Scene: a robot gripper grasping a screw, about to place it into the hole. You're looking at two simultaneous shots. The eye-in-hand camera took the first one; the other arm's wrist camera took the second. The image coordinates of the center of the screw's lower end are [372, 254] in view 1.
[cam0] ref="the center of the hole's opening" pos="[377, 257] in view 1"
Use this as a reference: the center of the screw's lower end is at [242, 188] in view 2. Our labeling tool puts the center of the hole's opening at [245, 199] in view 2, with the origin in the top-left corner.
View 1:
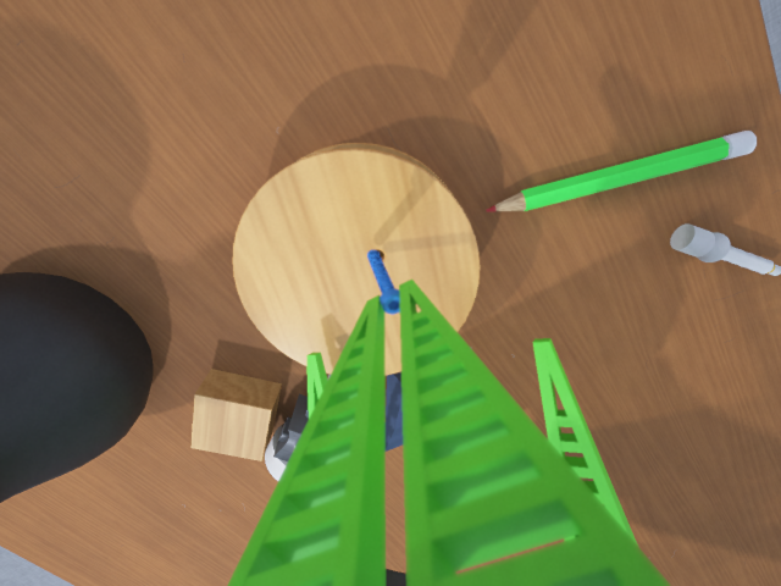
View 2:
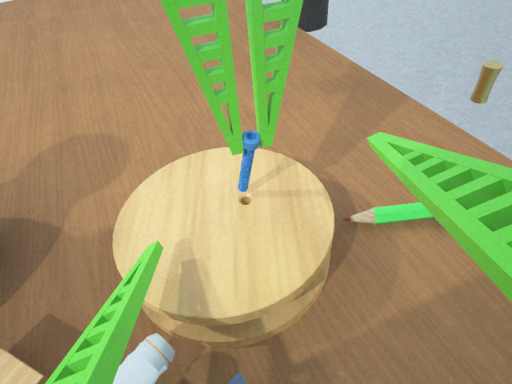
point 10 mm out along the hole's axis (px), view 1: [377, 266]
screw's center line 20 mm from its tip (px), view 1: [383, 280]
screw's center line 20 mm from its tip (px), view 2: [247, 162]
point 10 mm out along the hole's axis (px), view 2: [243, 184]
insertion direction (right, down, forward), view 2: [0.07, 0.70, 0.71]
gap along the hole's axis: 0.47 cm
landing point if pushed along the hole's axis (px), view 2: [243, 195]
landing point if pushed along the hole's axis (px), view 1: [373, 250]

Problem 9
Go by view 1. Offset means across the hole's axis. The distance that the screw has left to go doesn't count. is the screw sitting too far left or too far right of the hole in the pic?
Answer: too far left

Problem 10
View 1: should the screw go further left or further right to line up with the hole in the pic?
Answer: further right

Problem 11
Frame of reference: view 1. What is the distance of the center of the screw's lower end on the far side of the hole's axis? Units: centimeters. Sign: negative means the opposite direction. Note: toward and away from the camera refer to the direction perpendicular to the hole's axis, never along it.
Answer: -0.26

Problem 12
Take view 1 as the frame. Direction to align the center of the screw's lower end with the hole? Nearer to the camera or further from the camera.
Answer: further

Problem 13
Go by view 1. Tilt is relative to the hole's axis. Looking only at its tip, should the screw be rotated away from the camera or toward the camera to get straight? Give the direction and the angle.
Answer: Away from the camera, 6°
